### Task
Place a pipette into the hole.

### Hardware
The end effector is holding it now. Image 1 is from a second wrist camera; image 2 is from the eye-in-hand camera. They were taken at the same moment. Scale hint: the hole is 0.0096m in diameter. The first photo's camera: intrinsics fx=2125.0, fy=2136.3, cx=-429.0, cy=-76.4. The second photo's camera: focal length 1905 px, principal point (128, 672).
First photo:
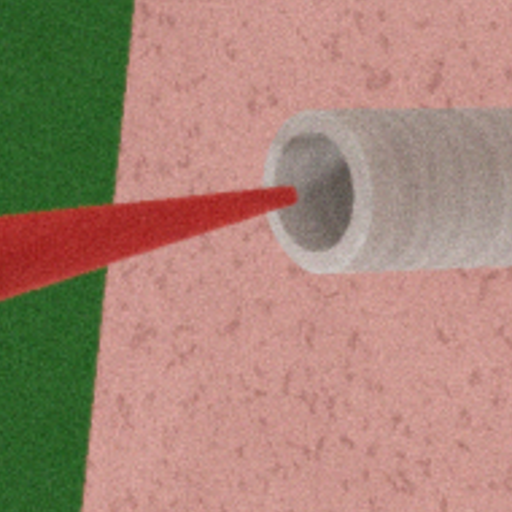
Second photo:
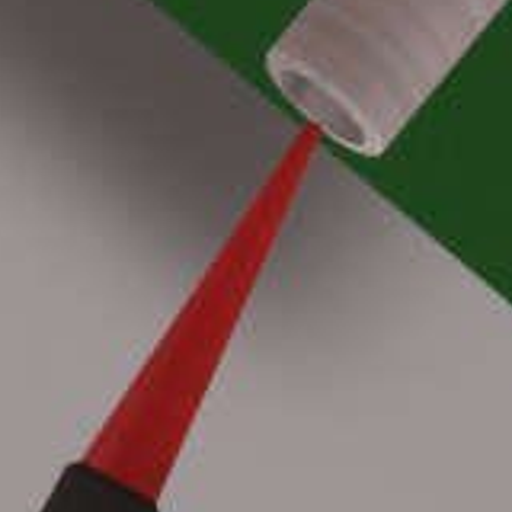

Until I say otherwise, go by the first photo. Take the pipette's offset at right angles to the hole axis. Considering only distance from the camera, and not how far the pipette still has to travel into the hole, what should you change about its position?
Move it closer to the camera
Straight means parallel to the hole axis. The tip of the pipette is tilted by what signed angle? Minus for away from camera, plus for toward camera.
+6°
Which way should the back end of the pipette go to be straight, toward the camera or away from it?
Toward the camera, by 6°.
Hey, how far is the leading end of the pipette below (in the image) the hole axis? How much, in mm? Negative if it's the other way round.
0.2
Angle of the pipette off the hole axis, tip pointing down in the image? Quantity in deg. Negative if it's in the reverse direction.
-9
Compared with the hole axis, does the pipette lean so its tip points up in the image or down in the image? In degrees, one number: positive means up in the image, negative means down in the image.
9
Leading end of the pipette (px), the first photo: (292, 194)
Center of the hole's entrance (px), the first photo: (312, 191)
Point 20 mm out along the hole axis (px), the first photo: (99, 197)
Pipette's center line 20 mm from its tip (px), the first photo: (69, 242)
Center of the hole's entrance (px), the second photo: (321, 107)
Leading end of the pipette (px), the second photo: (315, 124)
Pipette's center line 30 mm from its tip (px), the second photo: (148, 426)
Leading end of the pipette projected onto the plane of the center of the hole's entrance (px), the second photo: (324, 113)
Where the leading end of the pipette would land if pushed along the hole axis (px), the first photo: (304, 194)
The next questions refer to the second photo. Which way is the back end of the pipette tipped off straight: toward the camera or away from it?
The back end is tipped away from the camera.
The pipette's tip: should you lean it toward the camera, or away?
away
